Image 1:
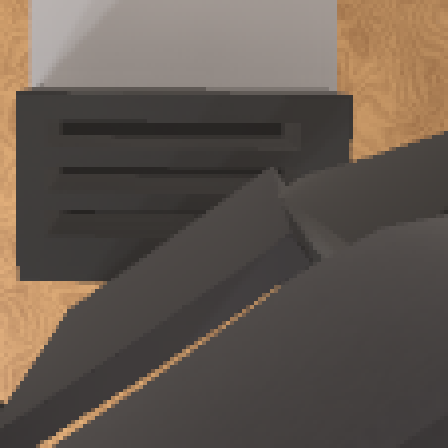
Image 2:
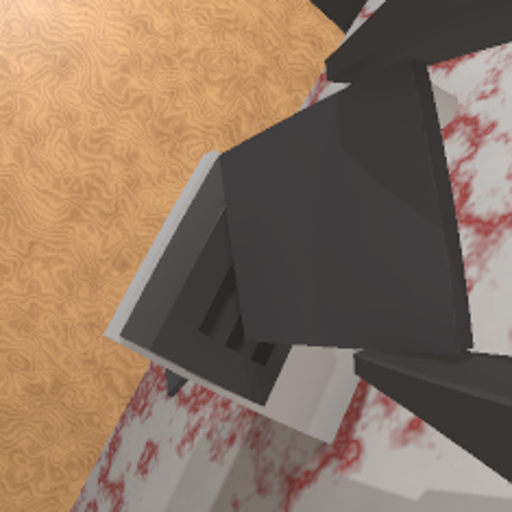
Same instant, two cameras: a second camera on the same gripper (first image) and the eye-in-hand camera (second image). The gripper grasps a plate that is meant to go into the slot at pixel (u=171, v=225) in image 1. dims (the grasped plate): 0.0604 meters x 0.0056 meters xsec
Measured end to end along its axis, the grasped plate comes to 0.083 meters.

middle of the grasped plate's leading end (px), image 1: [175, 248]
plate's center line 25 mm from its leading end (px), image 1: [167, 273]
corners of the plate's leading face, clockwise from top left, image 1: [68, 309], [271, 165], [285, 184], [82, 327]
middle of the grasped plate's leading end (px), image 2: [238, 246]
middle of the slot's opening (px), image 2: [247, 252]
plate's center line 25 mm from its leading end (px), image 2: [282, 236]
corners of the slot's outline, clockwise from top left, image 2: [278, 172], [291, 182], [214, 339], [198, 330]
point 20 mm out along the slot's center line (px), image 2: [279, 250]
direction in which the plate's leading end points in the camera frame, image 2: [-0.57, 0.12, 0.81]
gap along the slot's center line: 0.32 cm
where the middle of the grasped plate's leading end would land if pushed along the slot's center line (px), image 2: [234, 246]
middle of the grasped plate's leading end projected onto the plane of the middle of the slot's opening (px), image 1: [175, 246]
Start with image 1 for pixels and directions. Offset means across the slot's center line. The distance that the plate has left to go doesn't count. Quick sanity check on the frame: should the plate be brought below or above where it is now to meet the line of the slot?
Above
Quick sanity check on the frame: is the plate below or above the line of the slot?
Below
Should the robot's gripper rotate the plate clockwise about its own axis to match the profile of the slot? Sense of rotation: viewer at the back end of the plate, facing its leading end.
yes
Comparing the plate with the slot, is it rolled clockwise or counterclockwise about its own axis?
counterclockwise
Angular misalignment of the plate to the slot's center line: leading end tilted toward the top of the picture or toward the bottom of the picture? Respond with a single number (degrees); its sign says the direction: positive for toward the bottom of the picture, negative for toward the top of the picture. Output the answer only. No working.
0
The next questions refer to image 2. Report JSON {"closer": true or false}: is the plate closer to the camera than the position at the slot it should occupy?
{"closer": true}
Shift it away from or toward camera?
Away
